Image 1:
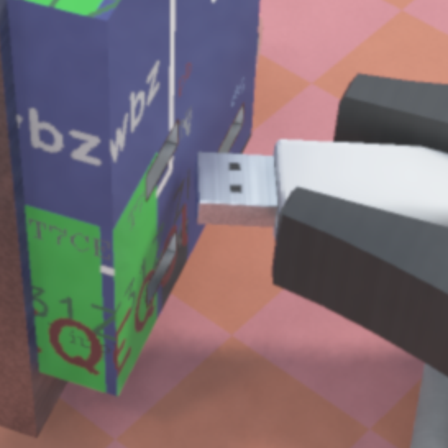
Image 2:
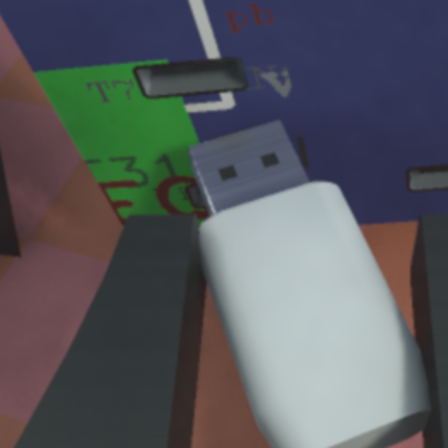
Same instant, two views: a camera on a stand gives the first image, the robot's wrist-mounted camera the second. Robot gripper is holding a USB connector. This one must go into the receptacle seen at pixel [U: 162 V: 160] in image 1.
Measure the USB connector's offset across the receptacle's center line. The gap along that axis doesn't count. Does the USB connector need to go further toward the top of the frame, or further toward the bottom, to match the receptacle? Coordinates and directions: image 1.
Further toward the top
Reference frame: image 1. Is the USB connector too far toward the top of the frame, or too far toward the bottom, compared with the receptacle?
Too far toward the bottom
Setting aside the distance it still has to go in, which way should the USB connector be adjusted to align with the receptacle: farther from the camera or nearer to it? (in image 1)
Nearer
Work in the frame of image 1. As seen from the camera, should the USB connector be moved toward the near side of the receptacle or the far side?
near
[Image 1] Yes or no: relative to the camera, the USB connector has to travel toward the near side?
Yes
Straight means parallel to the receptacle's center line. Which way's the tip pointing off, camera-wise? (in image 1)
Toward the camera.
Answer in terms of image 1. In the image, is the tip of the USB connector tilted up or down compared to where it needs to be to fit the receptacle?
down
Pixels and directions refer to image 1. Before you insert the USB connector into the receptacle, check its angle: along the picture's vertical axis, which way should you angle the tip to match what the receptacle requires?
Up
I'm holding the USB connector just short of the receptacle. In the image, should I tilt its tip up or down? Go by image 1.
Up
